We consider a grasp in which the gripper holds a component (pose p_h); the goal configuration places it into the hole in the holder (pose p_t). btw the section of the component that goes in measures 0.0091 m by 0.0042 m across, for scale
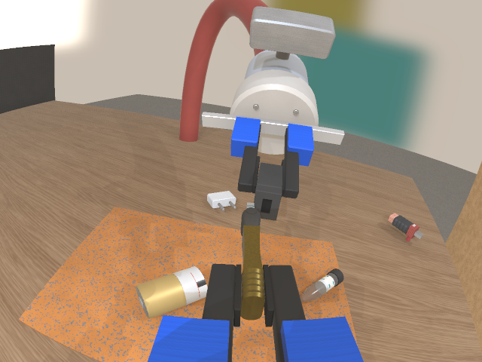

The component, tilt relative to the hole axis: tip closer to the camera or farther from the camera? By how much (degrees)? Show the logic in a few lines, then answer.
If it were straight, the component would be seen about 37° from end-on
It's seen about 33° from end-on
Its tail end leans 37 - 33 = 4° closer to the camera, so its tip points farther from the camera
=> 4 degrees farther
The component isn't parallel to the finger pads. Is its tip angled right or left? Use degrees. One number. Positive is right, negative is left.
0
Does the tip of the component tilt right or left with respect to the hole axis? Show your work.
Tip at (250, 208)
50 mm back along its center line: (251, 267)
If it were straight, that would be at (237, 271)
The difference has a component of 13.1 px right
At about 2.17 px/mm, that's 13.1 / 2.17 = 6.0 mm
Its tail end leans asin(6.0 / 50) = 7° that way, so its tip points left
=> Left
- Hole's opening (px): (266, 206)
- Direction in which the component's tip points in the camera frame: [0.02, -0.45, 0.89]
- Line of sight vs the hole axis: 36 degrees
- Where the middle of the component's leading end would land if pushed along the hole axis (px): (251, 203)
